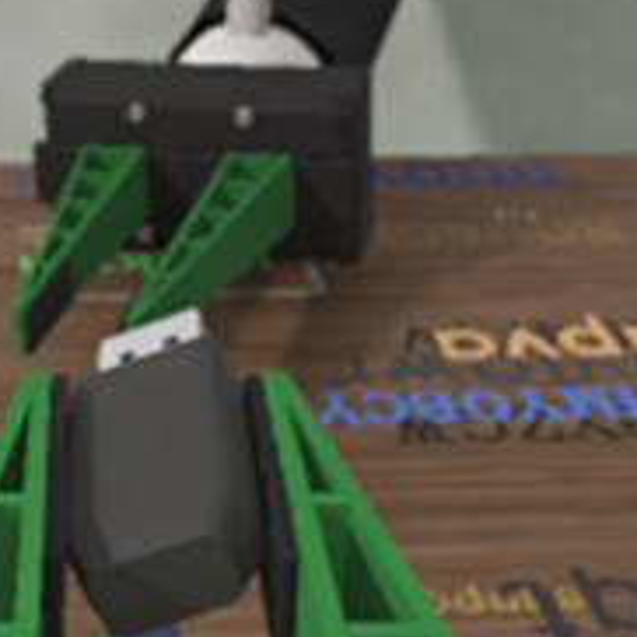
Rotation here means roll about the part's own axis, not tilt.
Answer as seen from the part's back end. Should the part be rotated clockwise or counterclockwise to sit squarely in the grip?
clockwise
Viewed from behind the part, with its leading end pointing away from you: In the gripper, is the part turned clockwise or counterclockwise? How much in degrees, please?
22° counterclockwise
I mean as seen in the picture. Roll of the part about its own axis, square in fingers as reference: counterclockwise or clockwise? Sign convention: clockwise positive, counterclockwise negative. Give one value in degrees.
-22
